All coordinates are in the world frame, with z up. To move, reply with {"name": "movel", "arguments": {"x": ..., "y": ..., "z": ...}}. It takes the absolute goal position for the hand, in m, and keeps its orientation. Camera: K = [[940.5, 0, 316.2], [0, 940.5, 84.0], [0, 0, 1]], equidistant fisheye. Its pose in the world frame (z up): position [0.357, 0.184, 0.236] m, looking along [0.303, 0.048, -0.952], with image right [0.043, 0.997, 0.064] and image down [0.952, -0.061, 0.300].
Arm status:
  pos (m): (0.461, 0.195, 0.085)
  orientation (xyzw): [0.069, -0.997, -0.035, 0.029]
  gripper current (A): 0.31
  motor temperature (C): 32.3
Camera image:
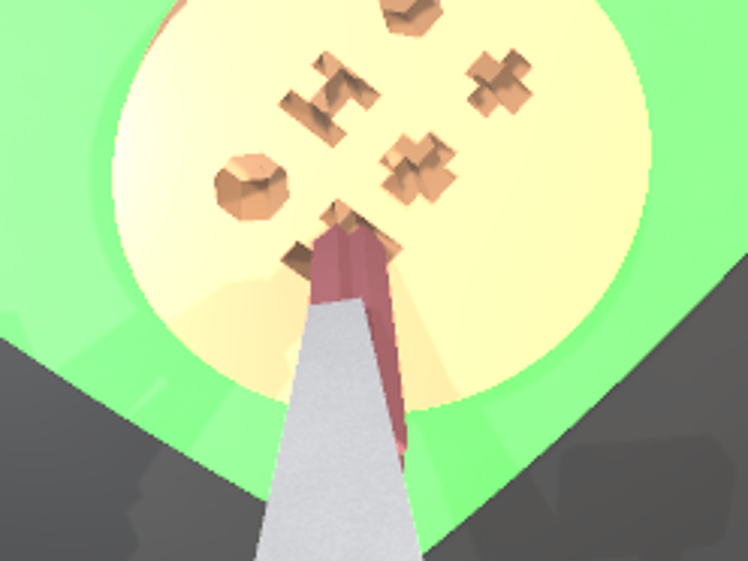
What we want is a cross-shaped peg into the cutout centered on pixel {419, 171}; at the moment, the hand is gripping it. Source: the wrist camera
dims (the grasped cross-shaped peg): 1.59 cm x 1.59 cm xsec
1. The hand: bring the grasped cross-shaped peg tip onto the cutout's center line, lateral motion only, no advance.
{"name": "movel", "arguments": {"x": 0.443, "y": 0.212, "z": 0.085}}
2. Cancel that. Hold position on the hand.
{"name": "movel", "arguments": {"x": 0.461, "y": 0.195, "z": 0.085}}
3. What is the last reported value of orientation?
[0.069, -0.997, -0.035, 0.029]
